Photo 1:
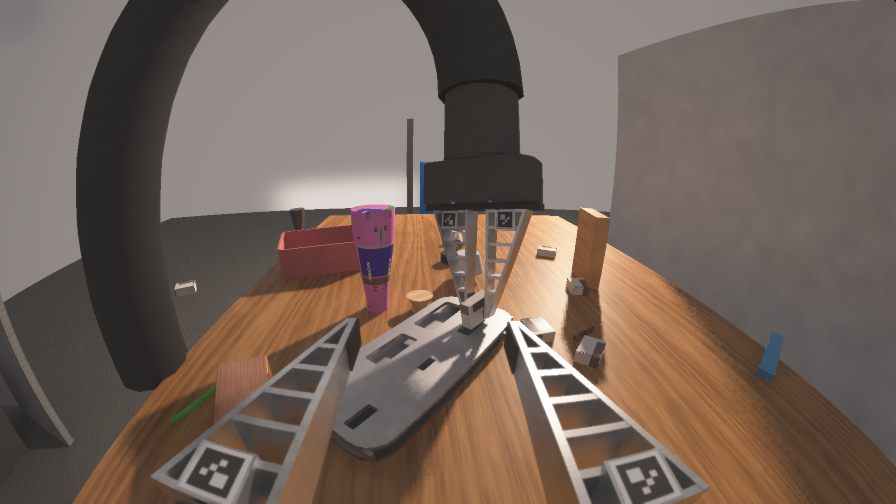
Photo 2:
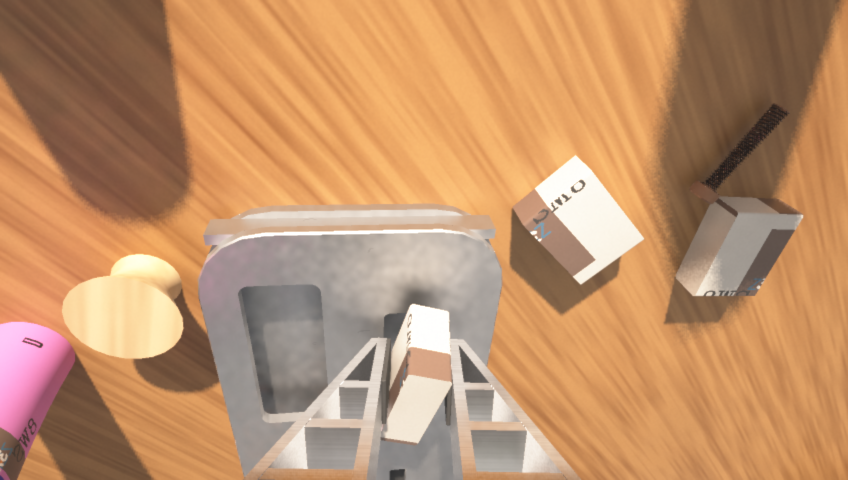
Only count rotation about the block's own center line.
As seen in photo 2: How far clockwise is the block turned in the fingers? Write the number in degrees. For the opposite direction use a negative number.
15
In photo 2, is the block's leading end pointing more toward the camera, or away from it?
away
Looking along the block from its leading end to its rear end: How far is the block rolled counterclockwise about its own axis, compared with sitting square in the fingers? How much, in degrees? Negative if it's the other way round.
15
